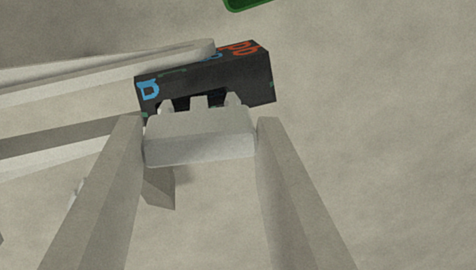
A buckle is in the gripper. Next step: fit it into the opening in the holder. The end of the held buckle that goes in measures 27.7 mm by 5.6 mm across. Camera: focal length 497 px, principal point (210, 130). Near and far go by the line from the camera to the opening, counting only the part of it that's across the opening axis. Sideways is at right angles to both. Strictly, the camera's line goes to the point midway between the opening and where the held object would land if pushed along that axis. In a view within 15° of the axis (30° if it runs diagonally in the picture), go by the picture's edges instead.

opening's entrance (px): (193, 102)
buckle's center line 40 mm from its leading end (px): (199, 149)
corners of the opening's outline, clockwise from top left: (154, 103), (228, 85), (231, 101), (158, 119)
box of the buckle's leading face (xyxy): [162, 91, 236, 115]
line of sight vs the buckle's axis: 18.2°
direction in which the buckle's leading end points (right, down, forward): [-0.02, -0.36, 0.93]
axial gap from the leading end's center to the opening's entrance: 16.6 mm
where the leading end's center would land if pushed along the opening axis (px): (194, 90)
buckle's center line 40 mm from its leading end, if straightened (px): (218, 145)
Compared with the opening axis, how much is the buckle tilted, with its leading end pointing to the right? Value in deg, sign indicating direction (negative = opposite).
7.4
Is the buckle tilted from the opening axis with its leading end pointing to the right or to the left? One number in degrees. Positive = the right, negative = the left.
7.4
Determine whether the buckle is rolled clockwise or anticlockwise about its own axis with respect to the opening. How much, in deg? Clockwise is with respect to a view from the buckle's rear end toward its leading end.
clockwise, 4.8°
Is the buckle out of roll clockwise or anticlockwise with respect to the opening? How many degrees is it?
clockwise, 4.8°
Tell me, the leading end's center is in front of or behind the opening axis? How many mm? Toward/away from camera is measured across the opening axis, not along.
in front, 4.1 mm
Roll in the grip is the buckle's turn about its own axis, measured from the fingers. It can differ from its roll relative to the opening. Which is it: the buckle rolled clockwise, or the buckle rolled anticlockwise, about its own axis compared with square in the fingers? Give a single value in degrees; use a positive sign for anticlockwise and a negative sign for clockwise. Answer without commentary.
7.5
